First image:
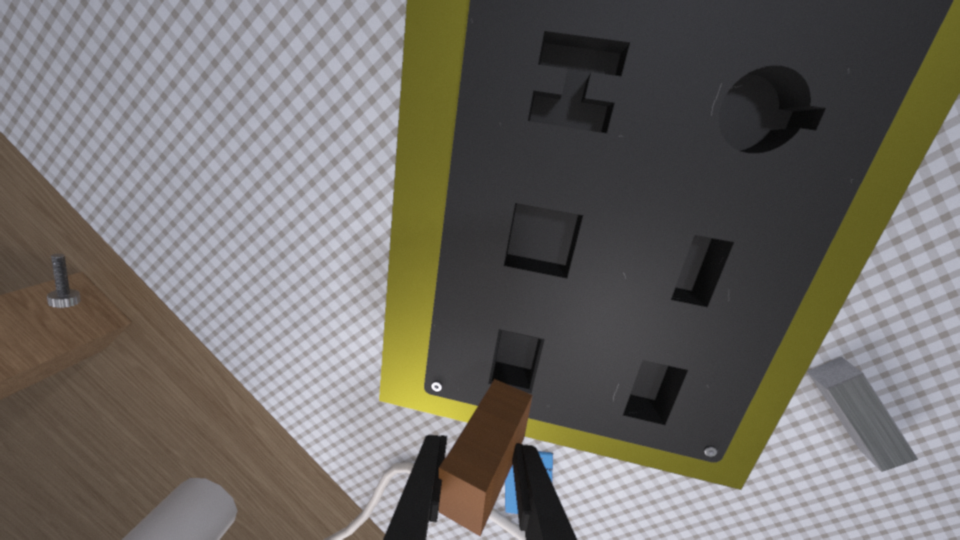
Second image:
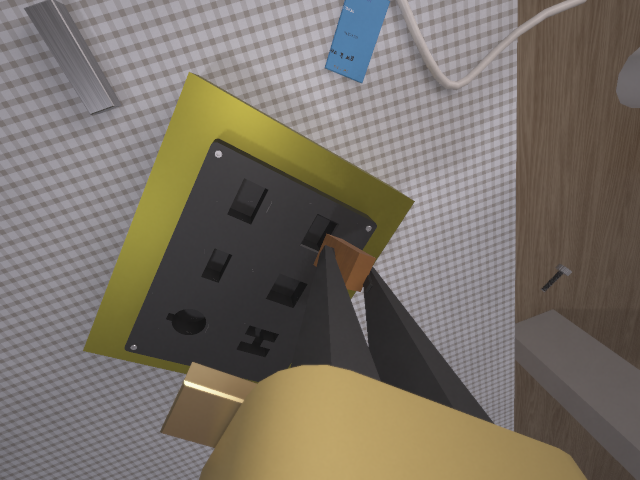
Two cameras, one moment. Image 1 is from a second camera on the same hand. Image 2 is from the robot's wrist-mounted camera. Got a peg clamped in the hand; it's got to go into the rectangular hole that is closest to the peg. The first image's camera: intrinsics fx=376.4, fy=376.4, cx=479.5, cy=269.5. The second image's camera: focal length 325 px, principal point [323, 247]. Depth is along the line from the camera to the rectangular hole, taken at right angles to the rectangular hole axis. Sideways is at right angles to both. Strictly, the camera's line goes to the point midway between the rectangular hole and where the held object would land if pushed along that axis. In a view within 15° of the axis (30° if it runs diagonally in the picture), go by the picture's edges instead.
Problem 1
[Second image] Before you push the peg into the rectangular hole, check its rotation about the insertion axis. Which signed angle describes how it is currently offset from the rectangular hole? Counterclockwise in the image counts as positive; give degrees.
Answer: +2°
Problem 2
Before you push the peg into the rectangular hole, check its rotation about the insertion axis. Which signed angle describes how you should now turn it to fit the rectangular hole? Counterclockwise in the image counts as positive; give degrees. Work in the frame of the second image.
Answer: -2°
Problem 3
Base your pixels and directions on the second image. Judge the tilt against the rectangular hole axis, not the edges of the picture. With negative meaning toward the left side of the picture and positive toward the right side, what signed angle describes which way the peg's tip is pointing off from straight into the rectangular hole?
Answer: -18°
